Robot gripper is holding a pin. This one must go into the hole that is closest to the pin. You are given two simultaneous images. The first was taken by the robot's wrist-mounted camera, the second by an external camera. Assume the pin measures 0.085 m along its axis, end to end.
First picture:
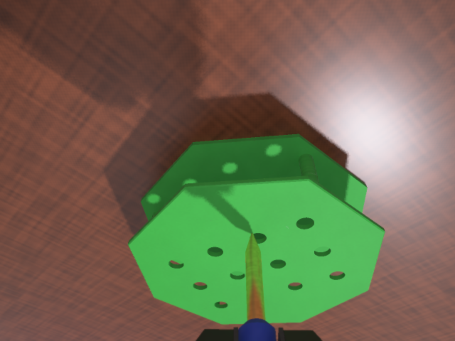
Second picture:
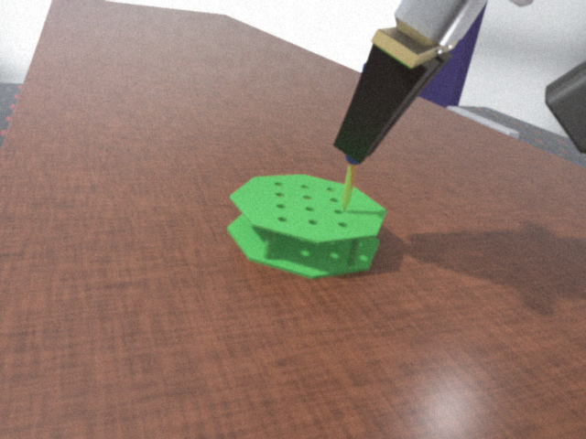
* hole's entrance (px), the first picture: (258, 238)
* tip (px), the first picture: (252, 233)
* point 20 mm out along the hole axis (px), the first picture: (260, 292)
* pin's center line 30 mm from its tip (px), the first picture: (256, 322)
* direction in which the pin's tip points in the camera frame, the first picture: [0.02, -0.65, 0.76]
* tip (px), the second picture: (344, 211)
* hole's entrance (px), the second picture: (338, 211)
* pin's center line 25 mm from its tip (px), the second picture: (351, 171)
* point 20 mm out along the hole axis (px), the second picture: (344, 180)
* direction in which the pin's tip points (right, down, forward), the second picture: [-0.13, 0.89, 0.44]
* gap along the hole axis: 0.2 mm
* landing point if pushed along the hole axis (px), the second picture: (343, 211)
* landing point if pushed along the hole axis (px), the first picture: (252, 233)
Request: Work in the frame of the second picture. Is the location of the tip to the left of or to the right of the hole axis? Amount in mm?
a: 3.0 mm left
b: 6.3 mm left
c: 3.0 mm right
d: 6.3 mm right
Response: c
